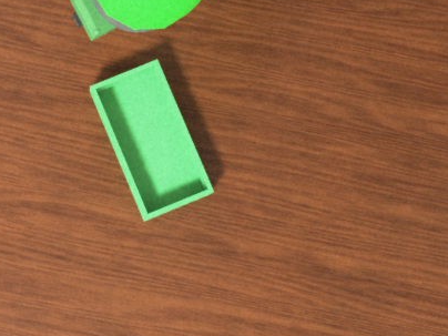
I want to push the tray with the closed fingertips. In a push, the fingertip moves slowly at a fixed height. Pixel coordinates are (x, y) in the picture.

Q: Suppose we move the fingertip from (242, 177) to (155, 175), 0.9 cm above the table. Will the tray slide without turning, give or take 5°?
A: No
